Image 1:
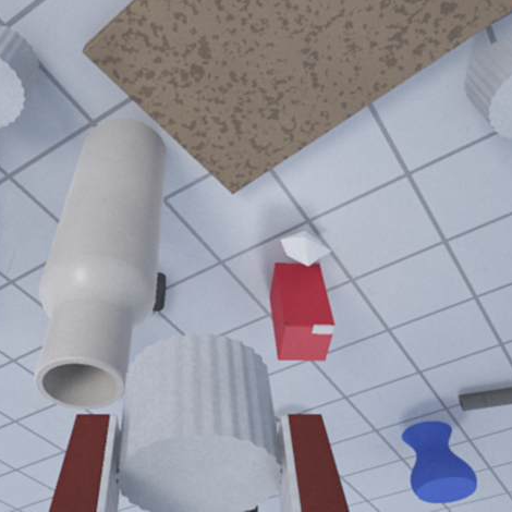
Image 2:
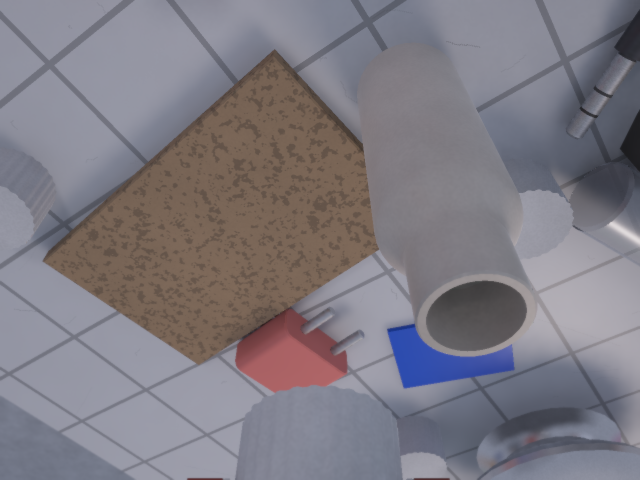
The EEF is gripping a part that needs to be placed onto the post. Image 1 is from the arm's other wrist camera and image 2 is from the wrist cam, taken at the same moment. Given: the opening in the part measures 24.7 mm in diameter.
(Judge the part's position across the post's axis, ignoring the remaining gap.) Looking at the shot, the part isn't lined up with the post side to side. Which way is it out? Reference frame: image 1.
Right
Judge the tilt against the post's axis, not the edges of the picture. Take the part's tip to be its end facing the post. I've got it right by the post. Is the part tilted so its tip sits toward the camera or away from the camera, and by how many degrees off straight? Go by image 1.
Tip away from the camera, 3°
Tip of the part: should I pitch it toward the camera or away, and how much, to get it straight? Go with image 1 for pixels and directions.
Toward, 3°
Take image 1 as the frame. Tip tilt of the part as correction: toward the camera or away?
As correction, the tip should be tilted 3° toward the camera.
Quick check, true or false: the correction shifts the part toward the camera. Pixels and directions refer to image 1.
False
